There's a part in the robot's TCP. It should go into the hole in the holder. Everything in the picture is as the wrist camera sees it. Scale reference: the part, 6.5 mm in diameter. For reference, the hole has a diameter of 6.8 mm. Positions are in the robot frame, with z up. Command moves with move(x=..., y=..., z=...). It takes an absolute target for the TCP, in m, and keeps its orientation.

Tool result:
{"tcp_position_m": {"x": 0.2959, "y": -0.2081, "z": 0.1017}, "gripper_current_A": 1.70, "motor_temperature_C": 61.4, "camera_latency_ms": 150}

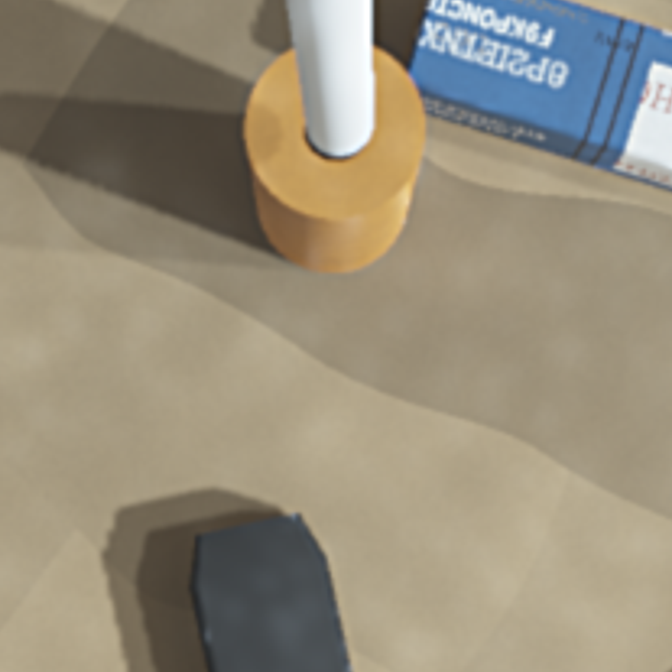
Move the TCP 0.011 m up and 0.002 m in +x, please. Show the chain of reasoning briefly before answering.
Now at {"x": 0.2959, "y": -0.2081, "z": 0.1017}
Move by {"x": 0.0020, "y": 0.0000, "z": 0.0110}
x: 0.2959 + 0.0020 = 0.2979
y: -0.2081 + 0.0000 = -0.2081
z: 0.1017 + 0.0110 = 0.1127
Final answer: move(x=0.2979, y=-0.2081, z=0.1127)
